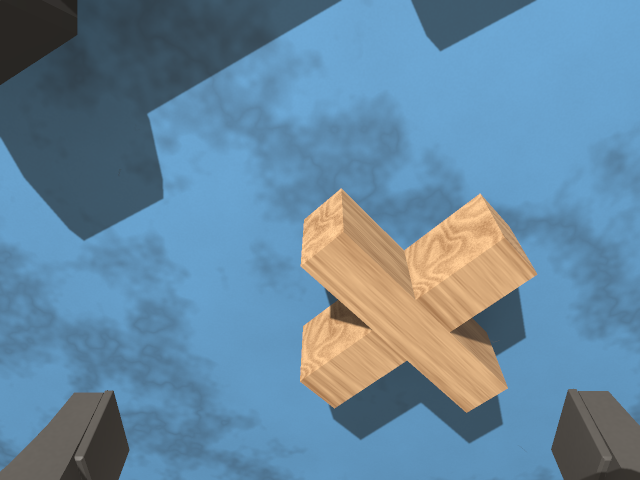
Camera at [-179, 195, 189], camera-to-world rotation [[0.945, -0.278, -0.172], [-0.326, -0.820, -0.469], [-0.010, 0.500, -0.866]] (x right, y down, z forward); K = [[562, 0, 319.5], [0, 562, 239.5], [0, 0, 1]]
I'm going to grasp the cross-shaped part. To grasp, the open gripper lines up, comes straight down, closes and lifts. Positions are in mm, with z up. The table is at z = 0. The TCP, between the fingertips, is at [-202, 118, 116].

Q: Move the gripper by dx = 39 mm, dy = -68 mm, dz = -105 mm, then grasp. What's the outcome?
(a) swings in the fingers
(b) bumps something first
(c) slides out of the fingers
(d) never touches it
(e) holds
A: b

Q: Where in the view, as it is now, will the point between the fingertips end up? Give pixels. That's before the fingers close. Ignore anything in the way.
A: [483, 304]

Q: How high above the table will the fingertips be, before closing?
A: 11 mm
